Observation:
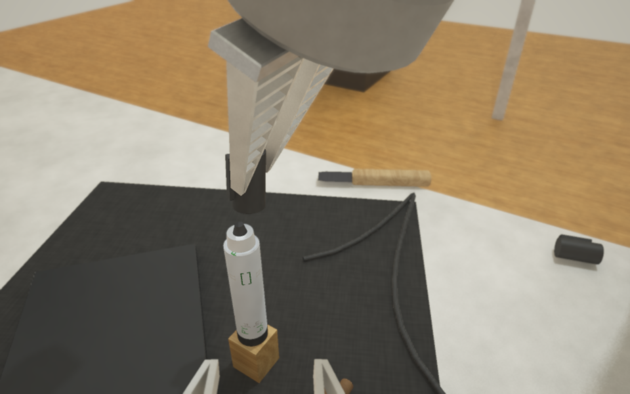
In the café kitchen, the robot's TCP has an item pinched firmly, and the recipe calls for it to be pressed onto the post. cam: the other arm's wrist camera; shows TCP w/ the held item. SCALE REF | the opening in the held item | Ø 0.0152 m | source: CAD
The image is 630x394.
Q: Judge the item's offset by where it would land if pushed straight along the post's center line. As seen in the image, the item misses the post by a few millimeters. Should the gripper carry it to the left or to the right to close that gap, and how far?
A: To the left, 5.9 mm
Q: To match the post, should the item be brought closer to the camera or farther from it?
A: Closer
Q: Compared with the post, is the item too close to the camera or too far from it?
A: Too far
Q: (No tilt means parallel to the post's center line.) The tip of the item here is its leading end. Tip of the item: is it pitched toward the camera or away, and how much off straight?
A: Toward, 5°
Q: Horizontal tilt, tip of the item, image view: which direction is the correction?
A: Right
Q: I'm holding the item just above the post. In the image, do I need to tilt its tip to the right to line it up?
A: Yes
